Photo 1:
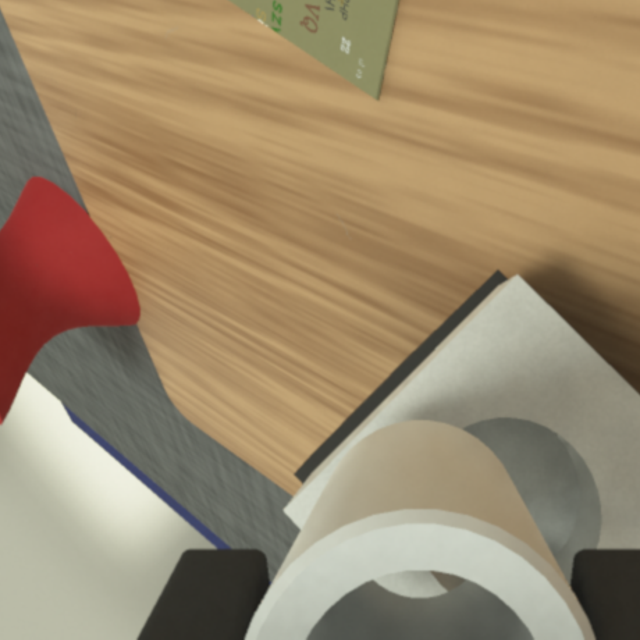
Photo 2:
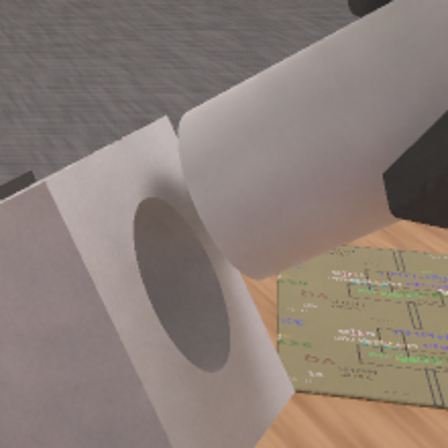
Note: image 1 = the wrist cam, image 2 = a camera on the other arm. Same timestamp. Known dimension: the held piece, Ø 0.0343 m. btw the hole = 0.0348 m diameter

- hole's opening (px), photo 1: (507, 514)
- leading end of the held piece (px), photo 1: (420, 523)
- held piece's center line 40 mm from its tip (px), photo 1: (420, 634)
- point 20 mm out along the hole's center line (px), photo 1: (523, 548)
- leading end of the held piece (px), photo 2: (228, 195)
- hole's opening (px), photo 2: (183, 284)
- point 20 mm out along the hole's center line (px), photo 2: (286, 240)
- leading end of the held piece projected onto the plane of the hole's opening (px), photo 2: (179, 217)
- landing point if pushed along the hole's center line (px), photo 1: (420, 508)

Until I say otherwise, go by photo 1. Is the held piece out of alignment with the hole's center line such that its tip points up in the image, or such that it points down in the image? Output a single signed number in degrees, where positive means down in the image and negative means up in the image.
-1.7

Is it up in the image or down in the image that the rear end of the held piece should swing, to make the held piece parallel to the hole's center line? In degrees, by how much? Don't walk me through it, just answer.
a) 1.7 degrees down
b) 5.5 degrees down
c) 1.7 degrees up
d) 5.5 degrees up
c

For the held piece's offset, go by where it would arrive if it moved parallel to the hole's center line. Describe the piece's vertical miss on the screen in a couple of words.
Too far up

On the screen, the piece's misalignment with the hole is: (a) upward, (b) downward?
(a) upward
